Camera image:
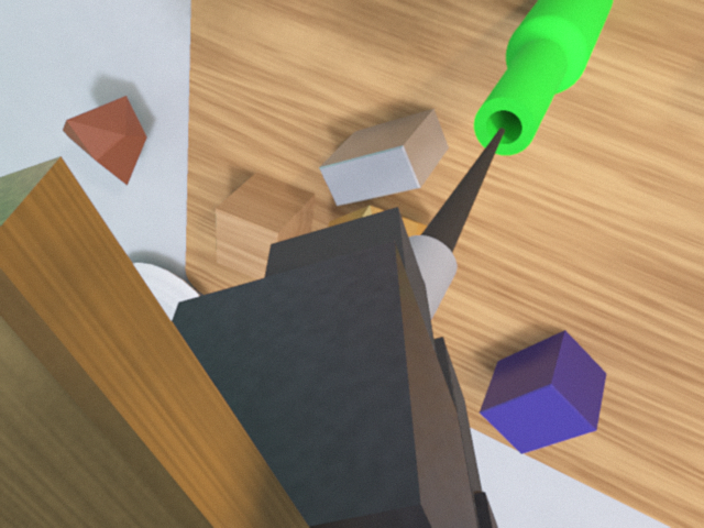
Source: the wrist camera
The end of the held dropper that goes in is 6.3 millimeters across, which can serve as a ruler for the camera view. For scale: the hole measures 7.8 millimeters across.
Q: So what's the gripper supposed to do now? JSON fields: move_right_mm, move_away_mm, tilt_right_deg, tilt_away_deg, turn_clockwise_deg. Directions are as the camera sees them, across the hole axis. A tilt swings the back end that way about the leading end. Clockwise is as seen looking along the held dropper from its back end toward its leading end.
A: {"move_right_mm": 0.1, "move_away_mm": 3.8, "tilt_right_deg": 0, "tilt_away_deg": -7, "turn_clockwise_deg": 0}
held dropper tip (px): (501, 130)
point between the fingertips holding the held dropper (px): (376, 325)
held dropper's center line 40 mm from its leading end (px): (428, 257)
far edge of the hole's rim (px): (495, 141)
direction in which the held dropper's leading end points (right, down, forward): [0.44, -0.64, 0.63]
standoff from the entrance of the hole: 9.3 mm
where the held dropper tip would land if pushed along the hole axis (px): (512, 112)
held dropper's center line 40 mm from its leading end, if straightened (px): (439, 236)
